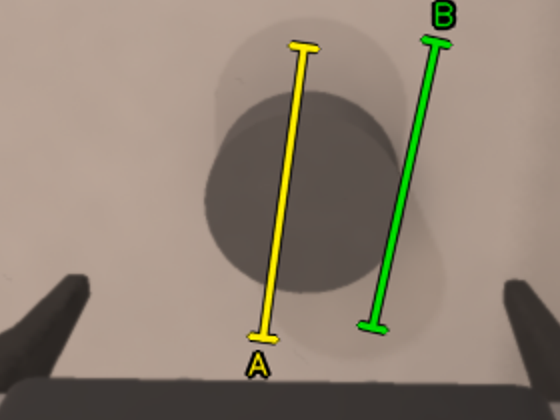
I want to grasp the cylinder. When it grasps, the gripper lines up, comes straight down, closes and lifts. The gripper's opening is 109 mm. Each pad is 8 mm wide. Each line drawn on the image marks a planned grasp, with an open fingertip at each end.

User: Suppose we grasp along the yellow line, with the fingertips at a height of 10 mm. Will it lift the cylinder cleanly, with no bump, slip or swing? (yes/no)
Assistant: yes
